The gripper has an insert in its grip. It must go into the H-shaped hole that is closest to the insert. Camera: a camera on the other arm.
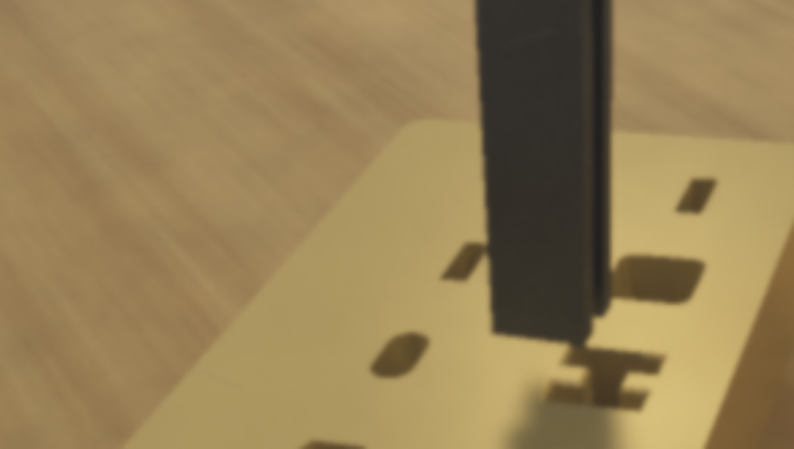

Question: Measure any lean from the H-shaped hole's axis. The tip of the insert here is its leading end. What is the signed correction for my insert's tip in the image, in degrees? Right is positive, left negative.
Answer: 3.6°

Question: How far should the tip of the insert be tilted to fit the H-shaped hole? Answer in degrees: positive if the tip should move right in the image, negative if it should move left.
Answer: +3.6°

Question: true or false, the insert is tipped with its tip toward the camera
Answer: true

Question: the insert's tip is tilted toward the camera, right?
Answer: yes

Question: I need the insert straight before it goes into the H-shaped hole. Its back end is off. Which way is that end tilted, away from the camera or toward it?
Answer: Away from the camera.

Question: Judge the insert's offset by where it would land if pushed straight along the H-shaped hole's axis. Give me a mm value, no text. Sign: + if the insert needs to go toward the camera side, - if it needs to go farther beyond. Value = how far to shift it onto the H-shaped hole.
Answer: 2.8

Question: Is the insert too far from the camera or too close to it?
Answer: Too far from the camera, by 2.8 mm.

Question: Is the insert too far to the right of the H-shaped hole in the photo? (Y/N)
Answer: N

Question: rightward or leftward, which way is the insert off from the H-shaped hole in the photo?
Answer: leftward
